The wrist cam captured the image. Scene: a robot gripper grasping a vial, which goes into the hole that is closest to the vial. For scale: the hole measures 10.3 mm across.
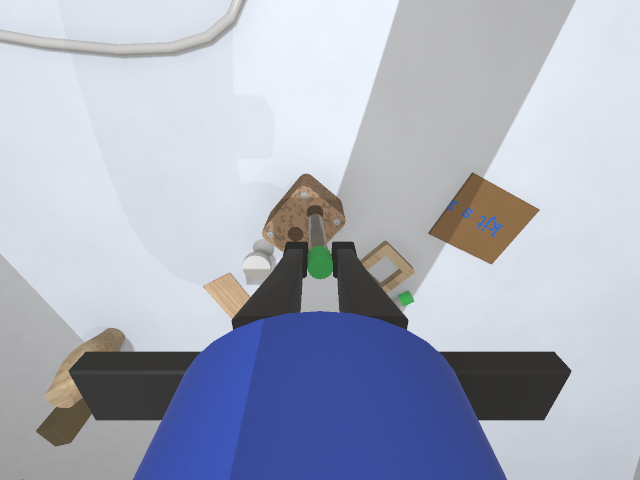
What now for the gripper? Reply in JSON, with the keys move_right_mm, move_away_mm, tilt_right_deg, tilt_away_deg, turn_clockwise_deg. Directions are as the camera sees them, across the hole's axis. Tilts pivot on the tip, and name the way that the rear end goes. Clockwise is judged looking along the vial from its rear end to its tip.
{"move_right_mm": -0.3, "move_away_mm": 0.8, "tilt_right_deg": -3, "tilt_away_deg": 5, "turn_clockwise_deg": 0}
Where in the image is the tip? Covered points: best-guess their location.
x=315, y=220
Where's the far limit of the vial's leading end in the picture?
x=315, y=226
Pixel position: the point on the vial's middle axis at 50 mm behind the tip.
x=319, y=257
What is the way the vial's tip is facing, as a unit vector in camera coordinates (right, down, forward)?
[-0.05, -0.37, 0.93]
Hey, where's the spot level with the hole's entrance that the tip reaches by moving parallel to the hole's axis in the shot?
x=315, y=211
